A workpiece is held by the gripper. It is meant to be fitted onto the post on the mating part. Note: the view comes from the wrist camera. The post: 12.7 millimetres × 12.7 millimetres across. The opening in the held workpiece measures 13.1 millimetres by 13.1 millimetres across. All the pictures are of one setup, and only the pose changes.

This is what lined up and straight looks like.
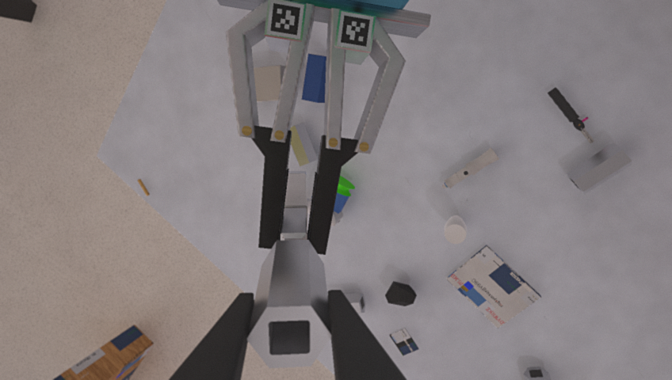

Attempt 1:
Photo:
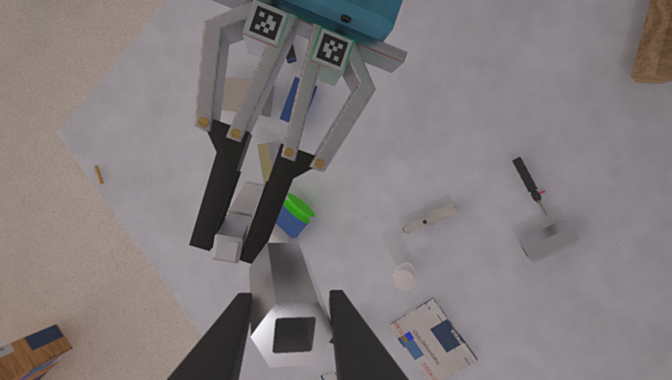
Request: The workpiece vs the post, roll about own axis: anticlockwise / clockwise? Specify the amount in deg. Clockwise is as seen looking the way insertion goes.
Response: 6.3° anticlockwise
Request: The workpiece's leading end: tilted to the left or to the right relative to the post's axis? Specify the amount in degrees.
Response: 7.5° left
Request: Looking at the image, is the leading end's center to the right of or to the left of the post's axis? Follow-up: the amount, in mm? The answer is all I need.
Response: 25 mm right
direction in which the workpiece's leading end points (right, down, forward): [-0.23, -0.26, 0.94]

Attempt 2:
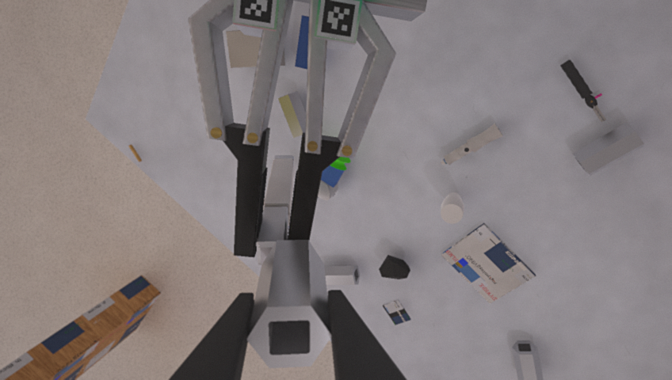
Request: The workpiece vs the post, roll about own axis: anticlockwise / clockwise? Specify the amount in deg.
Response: 0.0°
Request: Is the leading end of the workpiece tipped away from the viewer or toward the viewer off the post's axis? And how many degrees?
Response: 7.4° away
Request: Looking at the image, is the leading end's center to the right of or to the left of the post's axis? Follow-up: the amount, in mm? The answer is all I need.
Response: 10 mm right
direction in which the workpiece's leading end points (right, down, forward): [-0.08, -0.31, 0.95]

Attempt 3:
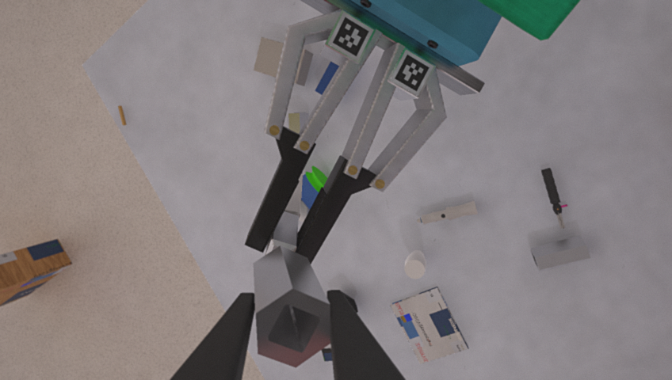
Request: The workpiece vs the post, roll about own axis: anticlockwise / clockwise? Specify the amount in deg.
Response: 9.6° clockwise
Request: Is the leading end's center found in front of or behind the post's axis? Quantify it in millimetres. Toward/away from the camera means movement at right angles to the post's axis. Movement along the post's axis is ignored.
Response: 0 mm
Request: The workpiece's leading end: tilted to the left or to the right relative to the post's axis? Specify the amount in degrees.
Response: 7.4° left
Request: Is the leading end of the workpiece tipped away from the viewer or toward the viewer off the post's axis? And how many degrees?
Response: 14.7° away
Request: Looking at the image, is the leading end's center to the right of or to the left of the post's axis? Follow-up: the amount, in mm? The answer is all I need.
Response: 2 mm right
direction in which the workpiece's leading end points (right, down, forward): [-0.23, -0.14, 0.96]

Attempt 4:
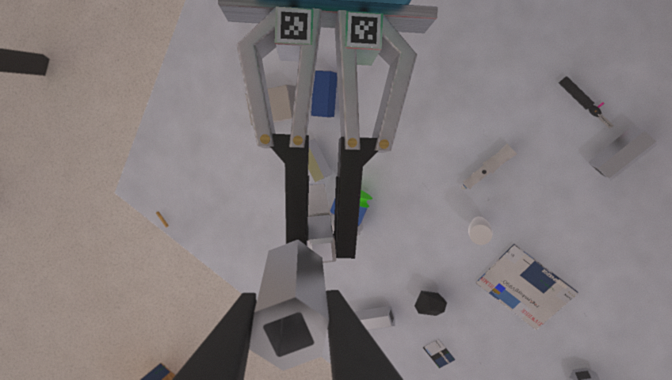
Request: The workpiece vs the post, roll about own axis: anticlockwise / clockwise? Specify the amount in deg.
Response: 15.3° anticlockwise
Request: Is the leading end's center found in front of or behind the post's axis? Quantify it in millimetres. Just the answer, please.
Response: 2 mm behind
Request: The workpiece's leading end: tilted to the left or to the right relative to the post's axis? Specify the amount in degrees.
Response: 0.0°
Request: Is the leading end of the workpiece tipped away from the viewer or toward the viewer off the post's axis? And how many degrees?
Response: 0.0°
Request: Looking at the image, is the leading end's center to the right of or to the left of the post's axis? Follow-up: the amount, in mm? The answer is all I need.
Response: 13 mm left
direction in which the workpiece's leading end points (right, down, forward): [-0.08, -0.25, 0.96]

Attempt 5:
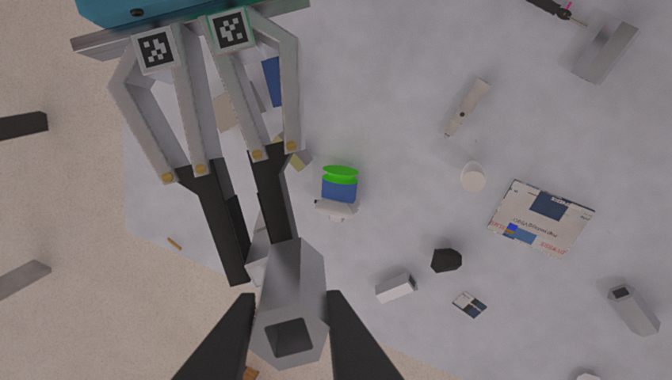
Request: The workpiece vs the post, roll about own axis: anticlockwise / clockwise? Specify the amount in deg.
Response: 7.2° clockwise
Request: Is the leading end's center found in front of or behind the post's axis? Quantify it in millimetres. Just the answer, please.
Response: 8 mm in front
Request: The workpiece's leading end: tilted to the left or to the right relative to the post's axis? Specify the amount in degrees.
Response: 0.4° right
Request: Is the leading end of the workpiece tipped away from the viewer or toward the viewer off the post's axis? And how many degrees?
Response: 0.3° toward
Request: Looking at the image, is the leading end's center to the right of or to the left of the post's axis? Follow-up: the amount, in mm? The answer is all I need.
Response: 13 mm right
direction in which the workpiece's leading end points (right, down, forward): [-0.07, -0.32, 0.95]

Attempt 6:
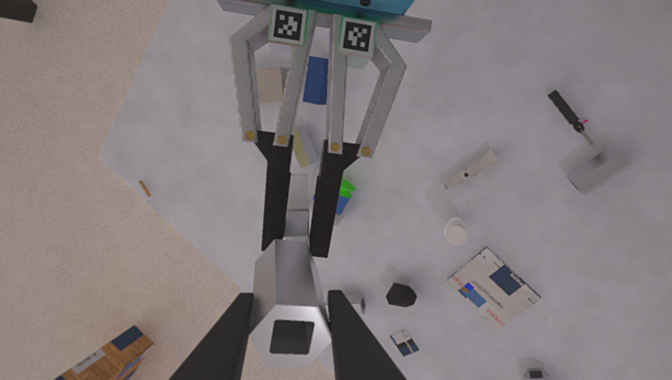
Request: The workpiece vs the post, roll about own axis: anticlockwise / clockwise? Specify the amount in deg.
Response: 9.6° clockwise
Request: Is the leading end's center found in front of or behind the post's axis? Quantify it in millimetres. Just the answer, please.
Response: 2 mm in front
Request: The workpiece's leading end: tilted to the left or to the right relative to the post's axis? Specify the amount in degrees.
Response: 4.4° left
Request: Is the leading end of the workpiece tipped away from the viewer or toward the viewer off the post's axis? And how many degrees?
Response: 0.5° away
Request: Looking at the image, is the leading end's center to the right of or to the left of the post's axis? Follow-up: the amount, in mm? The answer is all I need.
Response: 4 mm left
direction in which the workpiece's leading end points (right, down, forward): [-0.16, -0.31, 0.94]
